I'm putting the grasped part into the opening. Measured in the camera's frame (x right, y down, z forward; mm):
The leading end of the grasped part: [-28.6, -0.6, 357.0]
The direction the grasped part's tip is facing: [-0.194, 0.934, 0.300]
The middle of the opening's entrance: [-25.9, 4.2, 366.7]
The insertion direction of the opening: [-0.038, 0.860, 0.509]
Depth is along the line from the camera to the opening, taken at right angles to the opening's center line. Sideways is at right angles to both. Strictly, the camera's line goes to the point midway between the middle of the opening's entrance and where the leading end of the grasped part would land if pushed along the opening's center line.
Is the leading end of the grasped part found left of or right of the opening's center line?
left
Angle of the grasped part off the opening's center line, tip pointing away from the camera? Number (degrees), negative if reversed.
-12
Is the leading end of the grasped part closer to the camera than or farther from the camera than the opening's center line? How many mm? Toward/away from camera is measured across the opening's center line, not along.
6 mm closer
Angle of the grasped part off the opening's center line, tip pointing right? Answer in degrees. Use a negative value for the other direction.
-10
